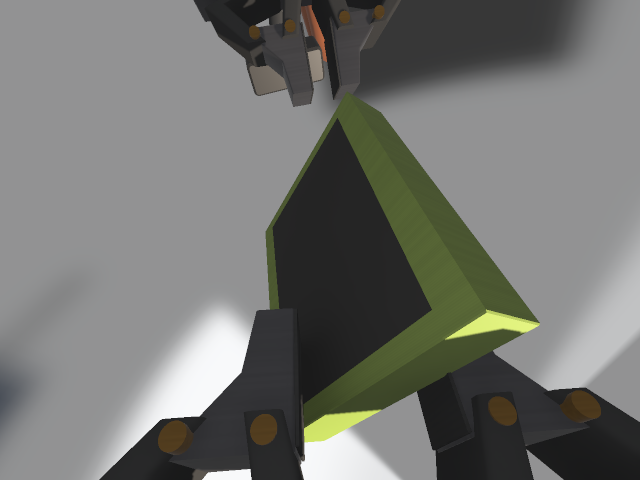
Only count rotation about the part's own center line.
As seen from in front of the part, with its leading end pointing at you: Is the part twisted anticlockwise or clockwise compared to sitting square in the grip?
anticlockwise
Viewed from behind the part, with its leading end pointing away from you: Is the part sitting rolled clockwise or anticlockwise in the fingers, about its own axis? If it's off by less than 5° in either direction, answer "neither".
clockwise
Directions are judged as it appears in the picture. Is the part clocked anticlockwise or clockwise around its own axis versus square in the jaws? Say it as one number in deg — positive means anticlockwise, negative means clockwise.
-31.0
